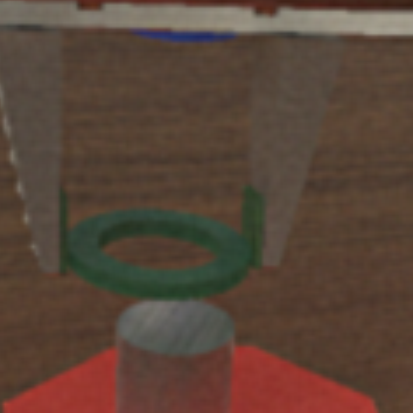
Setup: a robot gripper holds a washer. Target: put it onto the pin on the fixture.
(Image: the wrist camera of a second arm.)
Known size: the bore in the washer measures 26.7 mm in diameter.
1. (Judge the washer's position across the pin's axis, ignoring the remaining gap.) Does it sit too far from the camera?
Yes.
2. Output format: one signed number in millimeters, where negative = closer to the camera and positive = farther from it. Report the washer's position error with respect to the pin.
18.3
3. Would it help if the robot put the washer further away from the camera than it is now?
No
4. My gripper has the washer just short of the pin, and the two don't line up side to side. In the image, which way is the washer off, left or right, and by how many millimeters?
Left, 4.3 mm
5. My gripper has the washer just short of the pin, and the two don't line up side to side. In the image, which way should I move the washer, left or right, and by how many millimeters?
Right, 4.3 mm
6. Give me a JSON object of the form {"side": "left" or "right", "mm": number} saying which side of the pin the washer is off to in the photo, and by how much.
{"side": "left", "mm": 4.3}
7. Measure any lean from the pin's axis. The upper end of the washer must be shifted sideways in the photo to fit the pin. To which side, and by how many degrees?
Left, 2°
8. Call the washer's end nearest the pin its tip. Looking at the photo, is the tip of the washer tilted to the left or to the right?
To the left.
